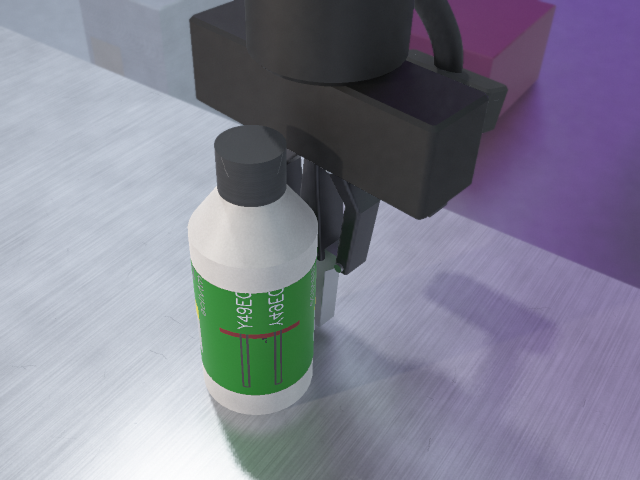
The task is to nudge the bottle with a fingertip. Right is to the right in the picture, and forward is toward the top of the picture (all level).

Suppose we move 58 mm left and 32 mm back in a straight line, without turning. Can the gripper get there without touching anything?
No.
